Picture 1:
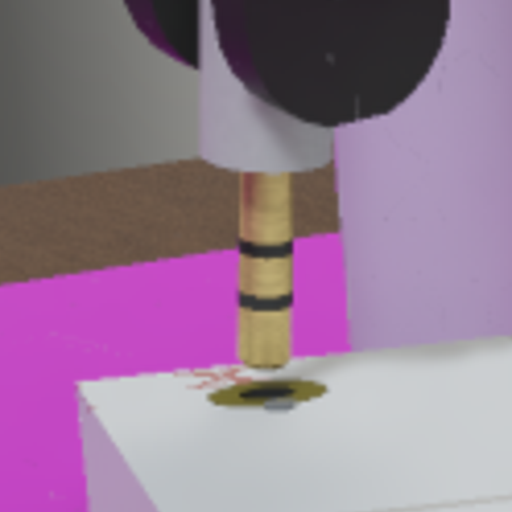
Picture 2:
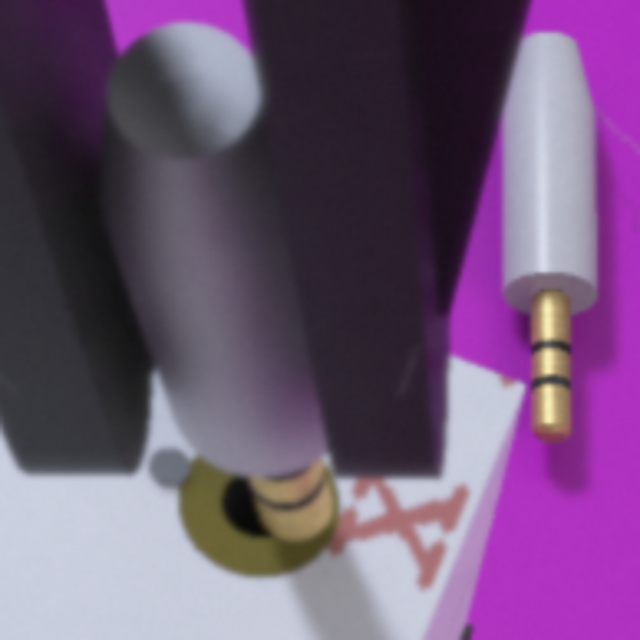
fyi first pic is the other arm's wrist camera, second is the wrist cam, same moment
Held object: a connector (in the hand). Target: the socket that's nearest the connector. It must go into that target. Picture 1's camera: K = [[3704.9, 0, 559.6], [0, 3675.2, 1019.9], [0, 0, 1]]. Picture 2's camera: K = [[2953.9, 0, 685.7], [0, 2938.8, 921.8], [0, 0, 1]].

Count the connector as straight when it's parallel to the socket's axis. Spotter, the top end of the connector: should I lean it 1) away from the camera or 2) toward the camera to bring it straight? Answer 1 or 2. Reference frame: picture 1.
1
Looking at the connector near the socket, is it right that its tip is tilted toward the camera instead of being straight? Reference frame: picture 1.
No
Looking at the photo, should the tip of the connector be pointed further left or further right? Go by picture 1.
It should be pointed further right.
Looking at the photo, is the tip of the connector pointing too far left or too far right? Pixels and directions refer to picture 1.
It's pointing too far left.
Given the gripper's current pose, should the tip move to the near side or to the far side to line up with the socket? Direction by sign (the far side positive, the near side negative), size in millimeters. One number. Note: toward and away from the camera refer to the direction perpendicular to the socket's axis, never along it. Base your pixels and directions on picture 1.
-2.0
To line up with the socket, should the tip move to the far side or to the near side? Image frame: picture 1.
near side
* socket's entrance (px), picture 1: (267, 393)
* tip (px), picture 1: (264, 365)
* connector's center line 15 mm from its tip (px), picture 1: (266, 139)
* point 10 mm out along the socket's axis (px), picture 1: (254, 241)
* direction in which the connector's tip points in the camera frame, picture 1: [-0.05, 0.88, 0.47]
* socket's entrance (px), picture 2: (259, 503)
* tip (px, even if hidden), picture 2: (297, 510)
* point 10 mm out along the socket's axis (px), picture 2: (265, 414)
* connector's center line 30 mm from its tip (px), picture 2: (217, 213)
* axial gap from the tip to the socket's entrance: 1.5 mm
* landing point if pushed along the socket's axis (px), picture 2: (295, 523)
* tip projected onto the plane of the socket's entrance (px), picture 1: (266, 387)
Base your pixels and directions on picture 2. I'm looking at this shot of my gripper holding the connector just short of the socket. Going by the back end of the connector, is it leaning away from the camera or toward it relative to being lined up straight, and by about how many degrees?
Toward the camera, 2°
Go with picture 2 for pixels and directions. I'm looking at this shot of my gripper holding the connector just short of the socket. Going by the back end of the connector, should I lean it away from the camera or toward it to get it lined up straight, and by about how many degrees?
Away from the camera, 2°
